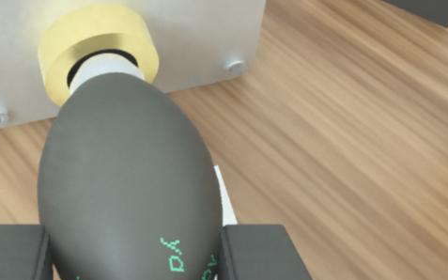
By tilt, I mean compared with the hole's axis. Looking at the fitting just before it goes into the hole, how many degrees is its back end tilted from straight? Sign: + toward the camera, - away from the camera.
+5.3°
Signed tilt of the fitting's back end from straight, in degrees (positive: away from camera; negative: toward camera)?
-5.3°
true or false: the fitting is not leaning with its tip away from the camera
false
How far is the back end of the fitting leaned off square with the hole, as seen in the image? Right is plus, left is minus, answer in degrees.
-4.7°
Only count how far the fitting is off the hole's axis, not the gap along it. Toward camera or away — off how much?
4.5 mm toward the camera.
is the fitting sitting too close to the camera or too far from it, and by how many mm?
too close to the camera, 4.5 mm
